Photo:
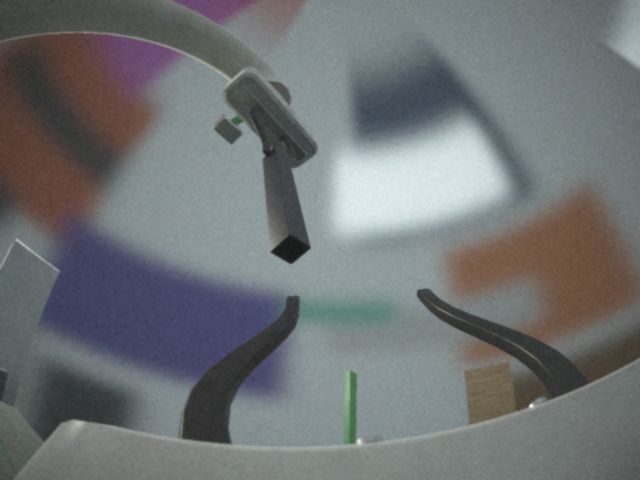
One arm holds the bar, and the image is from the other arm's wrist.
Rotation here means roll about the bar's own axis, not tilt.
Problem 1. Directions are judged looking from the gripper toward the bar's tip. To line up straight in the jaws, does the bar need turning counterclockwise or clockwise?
counterclockwise
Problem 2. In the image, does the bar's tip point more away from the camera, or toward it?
toward
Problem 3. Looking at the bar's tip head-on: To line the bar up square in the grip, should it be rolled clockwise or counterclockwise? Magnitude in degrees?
clockwise, 7°
